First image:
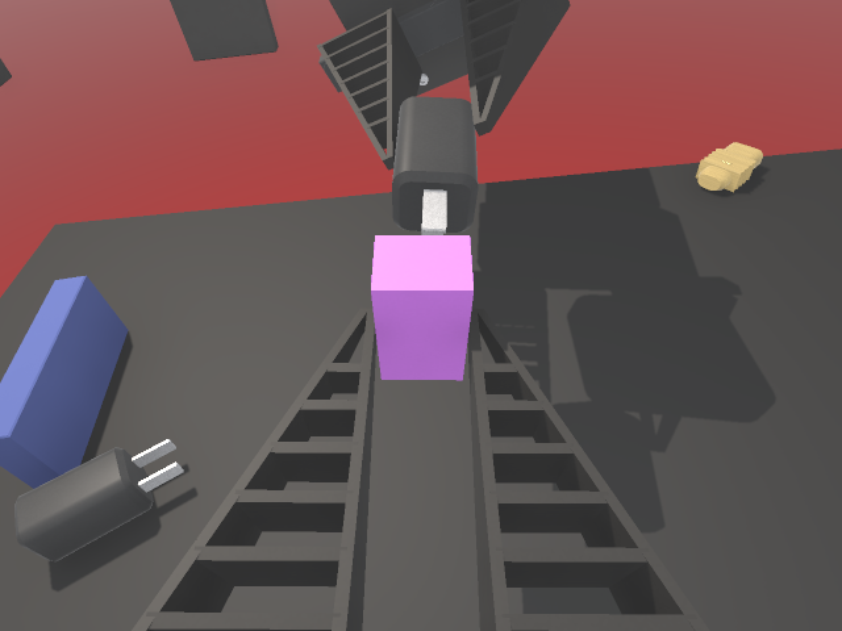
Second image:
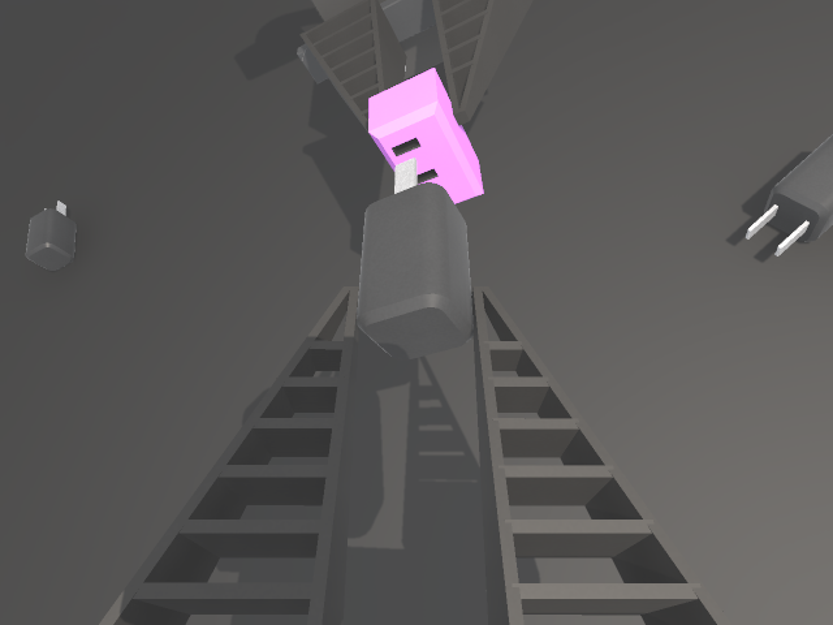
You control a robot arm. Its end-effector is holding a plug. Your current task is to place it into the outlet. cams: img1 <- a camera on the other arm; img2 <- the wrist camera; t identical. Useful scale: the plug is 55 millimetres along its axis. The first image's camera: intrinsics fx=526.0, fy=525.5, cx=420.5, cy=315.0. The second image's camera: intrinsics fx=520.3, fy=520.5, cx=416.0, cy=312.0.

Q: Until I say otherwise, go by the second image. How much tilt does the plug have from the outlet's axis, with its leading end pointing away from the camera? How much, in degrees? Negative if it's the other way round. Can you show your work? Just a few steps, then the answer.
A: Leading end at [416, 177]
50 mm back along its center line: [416, 316]
If it were straight, that would be at [423, 316]
The difference has a component of 0.3 px closer to the camera
At about 2.34 px/mm, that's 0.3 / 2.34 = 0.1 mm
Its rear end leans asin(0.1 / 50) = 0° that way
So: 0
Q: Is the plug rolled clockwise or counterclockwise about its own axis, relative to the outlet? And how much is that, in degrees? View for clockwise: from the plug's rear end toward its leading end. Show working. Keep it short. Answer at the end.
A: Across its leading end, its midline runs from [407, 181] to [425, 173]
Matched to the outlet, that would run from [406, 181] to [426, 174]
So it's rolled about 2° counterclockwise
So: counterclockwise, 2°
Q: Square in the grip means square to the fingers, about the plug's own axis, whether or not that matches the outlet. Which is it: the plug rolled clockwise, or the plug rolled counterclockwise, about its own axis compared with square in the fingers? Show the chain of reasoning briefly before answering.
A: Across its leading end, its midline runs from [407, 181] to [425, 173]
Square in the fingers, that would run from [405, 177] to [427, 177]
So it's rolled about 27° counterclockwise
So: counterclockwise
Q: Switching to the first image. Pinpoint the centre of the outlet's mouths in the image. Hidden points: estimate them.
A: [433, 270]
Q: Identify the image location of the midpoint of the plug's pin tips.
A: [432, 248]
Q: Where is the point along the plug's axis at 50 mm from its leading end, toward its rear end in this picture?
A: [436, 135]
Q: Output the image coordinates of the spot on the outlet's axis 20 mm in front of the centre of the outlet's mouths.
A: [432, 217]
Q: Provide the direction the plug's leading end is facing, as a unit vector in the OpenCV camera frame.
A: [-0.04, 0.81, -0.59]
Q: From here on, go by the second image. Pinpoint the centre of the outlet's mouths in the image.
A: [415, 162]
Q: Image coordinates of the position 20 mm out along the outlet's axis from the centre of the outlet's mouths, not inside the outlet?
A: [417, 208]
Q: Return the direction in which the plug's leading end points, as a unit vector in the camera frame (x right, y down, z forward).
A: [0.00, -0.82, 0.57]
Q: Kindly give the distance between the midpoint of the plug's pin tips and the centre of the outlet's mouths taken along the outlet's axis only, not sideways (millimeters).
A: 7.5 mm
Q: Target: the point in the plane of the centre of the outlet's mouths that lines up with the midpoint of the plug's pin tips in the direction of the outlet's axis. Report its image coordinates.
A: [415, 161]
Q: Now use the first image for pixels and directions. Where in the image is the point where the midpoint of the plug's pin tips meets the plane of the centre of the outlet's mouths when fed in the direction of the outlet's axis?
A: [432, 269]
